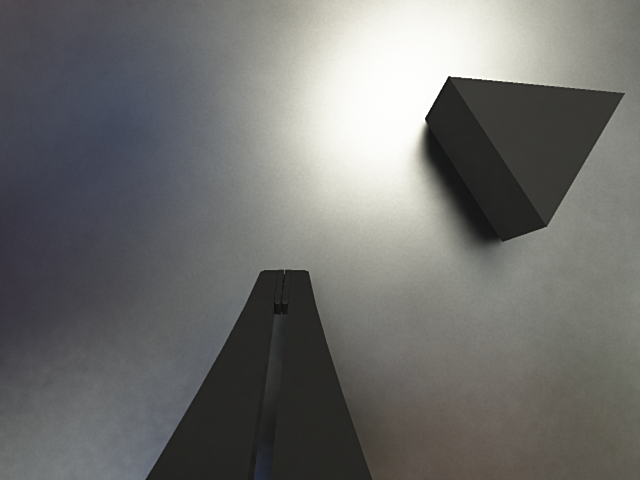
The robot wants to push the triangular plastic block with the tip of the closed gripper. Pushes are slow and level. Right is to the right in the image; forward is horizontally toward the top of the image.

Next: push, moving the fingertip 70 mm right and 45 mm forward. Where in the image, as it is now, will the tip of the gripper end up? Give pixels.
(517, 126)

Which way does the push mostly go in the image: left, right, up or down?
right

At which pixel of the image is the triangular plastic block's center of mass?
(516, 148)

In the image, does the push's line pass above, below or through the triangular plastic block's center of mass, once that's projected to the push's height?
Above it

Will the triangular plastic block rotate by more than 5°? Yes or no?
Yes
